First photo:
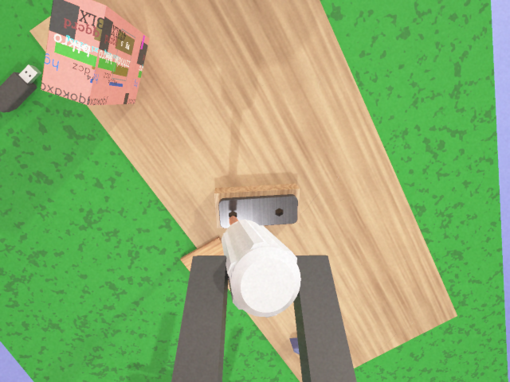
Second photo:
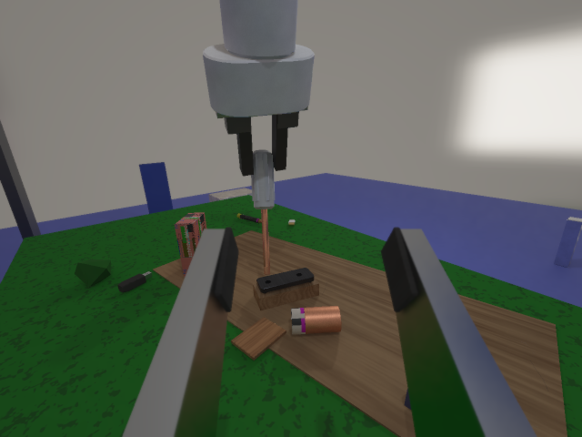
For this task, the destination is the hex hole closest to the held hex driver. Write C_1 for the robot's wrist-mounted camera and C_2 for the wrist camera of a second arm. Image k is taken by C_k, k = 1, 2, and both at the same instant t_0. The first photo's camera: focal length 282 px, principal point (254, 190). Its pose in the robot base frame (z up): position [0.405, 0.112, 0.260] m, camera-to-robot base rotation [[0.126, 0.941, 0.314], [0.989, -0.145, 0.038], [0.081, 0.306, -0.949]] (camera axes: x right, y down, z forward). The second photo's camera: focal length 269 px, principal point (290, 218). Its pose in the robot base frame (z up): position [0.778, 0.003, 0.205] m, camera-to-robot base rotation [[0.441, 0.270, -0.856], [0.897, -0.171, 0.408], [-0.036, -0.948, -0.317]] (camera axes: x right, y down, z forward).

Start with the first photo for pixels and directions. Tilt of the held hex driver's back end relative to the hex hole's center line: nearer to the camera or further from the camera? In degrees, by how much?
15° nearer

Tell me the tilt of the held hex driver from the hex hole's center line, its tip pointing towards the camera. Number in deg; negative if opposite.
-15

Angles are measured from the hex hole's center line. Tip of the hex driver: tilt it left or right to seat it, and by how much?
Right by 4°

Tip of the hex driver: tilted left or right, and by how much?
Left by 4°

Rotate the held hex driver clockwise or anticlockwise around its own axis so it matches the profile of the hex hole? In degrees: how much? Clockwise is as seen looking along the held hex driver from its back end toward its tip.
Hard to tell from this view: probably between 23° clockwise and 7° anticlockwise. I'd look again from closer, or from another side.

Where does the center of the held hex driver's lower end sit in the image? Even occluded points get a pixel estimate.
(232, 220)

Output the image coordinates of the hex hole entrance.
(232, 215)

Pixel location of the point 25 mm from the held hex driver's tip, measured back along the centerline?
(235, 224)

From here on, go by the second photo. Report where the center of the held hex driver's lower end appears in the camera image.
(267, 274)

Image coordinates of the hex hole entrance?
(268, 281)

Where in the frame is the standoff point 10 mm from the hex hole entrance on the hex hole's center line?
(267, 274)

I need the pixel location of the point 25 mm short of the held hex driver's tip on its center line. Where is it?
(266, 254)

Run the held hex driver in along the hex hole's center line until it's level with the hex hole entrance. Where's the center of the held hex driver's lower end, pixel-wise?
(267, 281)

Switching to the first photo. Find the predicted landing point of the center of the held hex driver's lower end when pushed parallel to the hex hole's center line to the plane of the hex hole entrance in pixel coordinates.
(232, 215)
